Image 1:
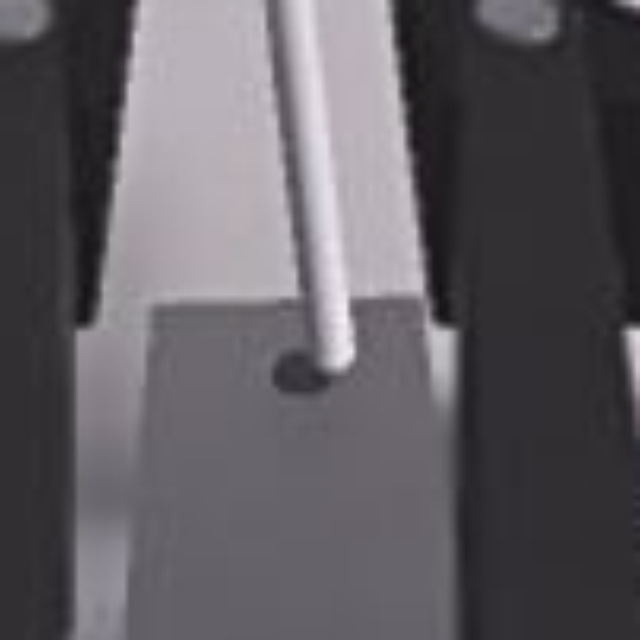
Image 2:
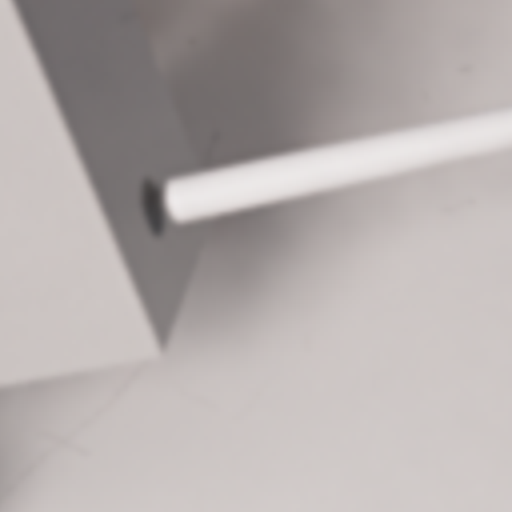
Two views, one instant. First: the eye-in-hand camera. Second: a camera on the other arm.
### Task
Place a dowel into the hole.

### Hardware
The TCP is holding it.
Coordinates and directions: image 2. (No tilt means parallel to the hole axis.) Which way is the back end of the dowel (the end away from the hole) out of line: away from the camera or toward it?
Away from the camera

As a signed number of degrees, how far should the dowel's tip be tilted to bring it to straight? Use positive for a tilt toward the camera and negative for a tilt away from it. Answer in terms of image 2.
-4°

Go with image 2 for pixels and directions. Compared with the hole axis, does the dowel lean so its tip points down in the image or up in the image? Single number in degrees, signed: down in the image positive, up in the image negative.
2

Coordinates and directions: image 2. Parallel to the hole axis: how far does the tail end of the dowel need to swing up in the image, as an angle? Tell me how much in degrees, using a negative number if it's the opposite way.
-2

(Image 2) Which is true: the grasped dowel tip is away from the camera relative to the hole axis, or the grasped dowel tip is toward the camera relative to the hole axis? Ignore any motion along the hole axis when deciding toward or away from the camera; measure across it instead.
toward

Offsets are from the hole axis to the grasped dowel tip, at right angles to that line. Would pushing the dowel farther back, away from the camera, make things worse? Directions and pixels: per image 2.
No
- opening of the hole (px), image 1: [301, 371]
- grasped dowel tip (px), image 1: [330, 353]
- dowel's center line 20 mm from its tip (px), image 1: [307, 165]
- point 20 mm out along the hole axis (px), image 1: [295, 185]
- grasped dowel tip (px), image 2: [175, 200]
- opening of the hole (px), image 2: [154, 207]
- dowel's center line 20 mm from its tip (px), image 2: [370, 157]
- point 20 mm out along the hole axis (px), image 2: [345, 171]
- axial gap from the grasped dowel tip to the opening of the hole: 3.3 mm
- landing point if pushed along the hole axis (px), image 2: [142, 206]
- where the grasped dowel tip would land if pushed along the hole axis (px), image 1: [331, 384]

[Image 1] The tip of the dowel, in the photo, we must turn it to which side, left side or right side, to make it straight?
left

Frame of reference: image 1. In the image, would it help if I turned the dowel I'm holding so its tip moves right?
No
